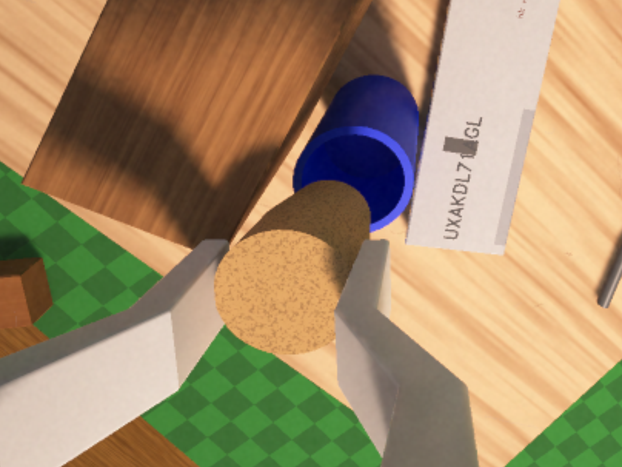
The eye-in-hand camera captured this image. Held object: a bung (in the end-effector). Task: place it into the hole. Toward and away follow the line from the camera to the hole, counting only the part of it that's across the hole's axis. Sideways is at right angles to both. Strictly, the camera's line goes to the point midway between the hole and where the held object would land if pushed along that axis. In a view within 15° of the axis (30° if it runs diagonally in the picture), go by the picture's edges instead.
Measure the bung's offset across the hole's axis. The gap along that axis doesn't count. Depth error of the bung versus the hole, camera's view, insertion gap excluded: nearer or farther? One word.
farther
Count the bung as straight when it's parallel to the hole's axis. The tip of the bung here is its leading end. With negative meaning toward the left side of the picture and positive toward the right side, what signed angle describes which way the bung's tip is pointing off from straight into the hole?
+5.5°
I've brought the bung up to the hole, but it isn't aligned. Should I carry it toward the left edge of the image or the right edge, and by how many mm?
The right edge, 3.2 mm
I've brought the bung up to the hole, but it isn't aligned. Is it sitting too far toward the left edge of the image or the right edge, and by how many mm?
The left edge, 3.2 mm
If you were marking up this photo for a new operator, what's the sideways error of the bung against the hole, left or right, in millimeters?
Left, 3.2 mm
